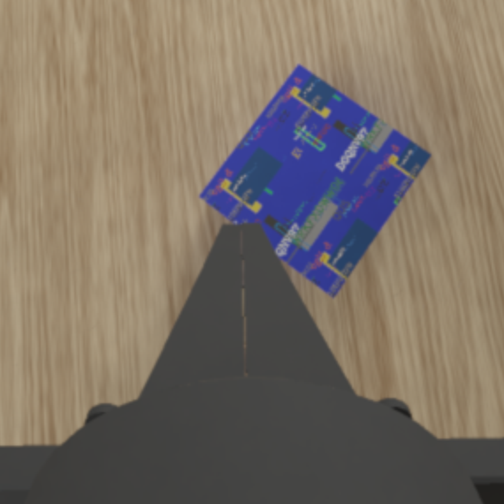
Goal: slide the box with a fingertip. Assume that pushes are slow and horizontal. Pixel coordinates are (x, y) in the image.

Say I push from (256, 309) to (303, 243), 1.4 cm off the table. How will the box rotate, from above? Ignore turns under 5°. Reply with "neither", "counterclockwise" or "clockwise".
counterclockwise
